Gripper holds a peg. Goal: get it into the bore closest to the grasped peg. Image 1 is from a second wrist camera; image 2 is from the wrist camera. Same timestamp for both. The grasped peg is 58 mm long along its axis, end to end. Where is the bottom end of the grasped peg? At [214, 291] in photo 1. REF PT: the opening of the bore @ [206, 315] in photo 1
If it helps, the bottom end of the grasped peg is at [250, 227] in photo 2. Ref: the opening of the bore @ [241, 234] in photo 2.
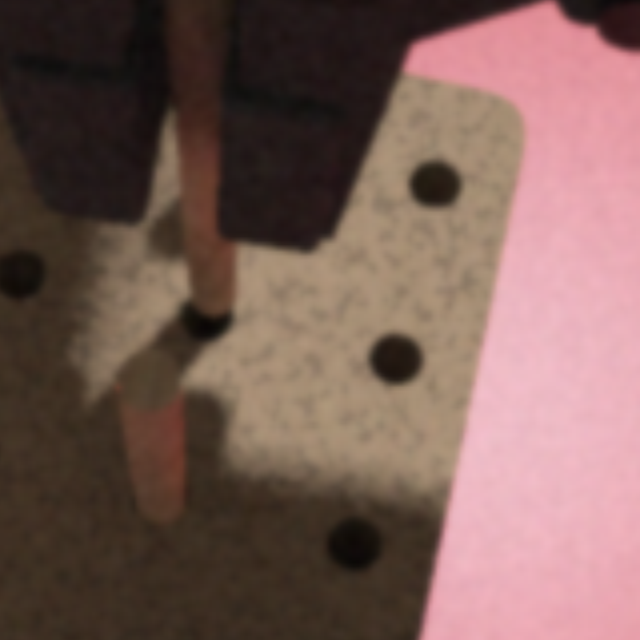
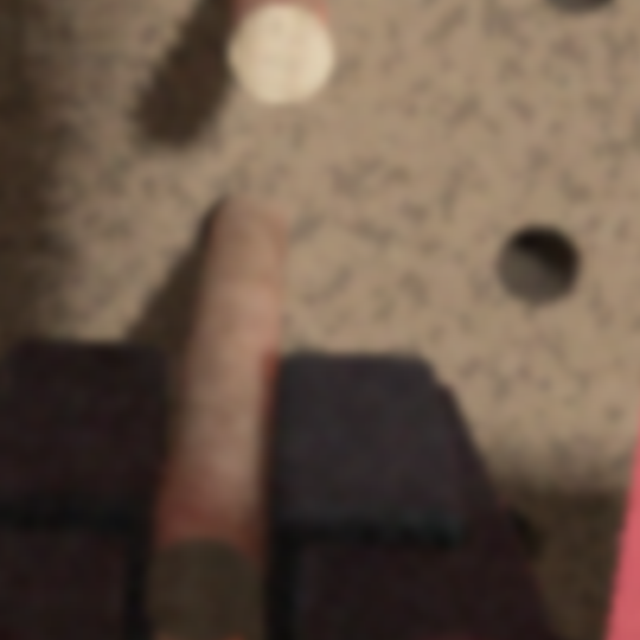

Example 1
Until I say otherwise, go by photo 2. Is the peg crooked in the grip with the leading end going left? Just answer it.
no
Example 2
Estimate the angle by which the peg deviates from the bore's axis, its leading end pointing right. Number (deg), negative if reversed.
1.7
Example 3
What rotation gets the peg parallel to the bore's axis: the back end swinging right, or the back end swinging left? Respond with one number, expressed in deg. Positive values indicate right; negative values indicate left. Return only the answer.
1.7
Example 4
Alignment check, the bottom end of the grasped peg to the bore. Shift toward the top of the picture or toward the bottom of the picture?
down
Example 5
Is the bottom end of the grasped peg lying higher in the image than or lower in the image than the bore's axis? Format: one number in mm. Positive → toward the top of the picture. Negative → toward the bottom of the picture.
1
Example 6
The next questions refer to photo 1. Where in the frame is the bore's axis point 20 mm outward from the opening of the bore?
[208, 238]
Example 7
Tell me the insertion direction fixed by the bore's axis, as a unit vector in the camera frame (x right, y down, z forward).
[0.00, 0.22, 0.97]
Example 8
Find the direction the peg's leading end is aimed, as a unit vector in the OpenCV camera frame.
[0.03, 0.23, 0.97]
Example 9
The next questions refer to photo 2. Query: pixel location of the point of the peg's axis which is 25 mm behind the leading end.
[234, 347]
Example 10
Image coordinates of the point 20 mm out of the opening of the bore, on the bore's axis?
[239, 326]
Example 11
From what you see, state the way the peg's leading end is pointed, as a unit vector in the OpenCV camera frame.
[0.02, -0.20, 0.98]
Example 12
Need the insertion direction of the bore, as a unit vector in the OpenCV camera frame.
[-0.01, -0.20, 0.98]
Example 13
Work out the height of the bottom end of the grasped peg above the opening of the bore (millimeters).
3
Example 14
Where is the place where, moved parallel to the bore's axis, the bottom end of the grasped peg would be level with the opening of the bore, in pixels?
[250, 214]
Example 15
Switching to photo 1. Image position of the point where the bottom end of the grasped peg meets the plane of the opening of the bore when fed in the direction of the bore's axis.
[213, 304]
